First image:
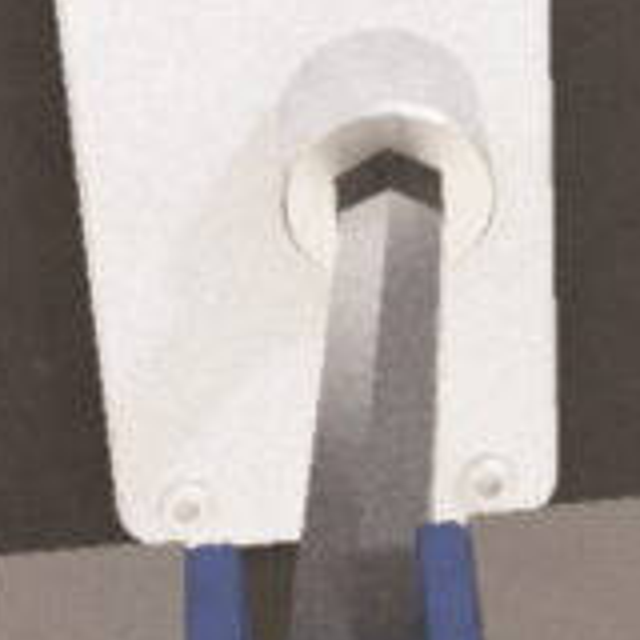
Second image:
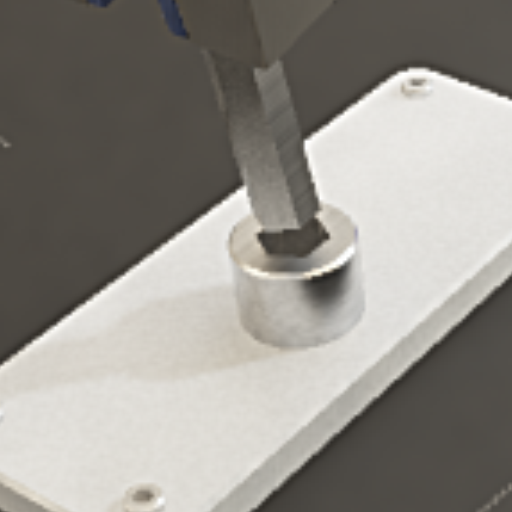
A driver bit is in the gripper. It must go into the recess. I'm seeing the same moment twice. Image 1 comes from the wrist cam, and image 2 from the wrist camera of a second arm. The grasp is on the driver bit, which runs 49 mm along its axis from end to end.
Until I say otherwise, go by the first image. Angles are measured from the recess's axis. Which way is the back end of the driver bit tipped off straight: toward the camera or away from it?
The back end is tipped away from the camera.
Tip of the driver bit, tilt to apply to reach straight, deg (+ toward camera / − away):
-3°
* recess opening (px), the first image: (389, 201)
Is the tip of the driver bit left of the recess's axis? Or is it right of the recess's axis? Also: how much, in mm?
0.0 mm
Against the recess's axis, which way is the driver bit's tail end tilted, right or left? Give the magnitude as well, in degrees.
left, 8°
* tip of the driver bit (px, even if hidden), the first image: (393, 233)
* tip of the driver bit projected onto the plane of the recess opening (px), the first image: (390, 205)
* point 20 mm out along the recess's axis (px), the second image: (273, 81)
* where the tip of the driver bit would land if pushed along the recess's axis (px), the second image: (291, 237)
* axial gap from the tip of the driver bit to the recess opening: 3.0 mm
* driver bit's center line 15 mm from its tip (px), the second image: (253, 98)
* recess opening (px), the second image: (292, 236)
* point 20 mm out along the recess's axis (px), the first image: (414, 410)
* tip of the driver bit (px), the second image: (288, 215)
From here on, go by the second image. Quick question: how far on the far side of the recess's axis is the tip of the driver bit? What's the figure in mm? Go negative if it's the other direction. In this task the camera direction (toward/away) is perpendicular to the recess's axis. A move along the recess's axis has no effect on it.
-0.3
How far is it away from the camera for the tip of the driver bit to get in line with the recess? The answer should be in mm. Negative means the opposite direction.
0.3
